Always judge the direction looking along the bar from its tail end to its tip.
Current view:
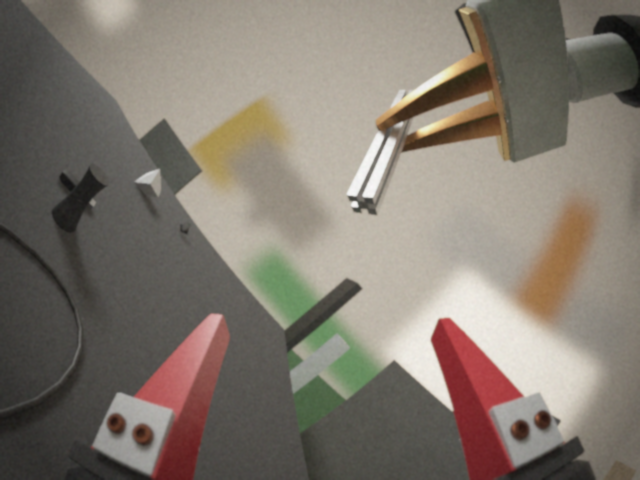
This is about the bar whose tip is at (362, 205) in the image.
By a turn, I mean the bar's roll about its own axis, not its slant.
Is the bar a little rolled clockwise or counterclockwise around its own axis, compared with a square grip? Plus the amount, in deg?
13 degrees counterclockwise

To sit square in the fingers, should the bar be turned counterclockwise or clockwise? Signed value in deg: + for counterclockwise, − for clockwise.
-13
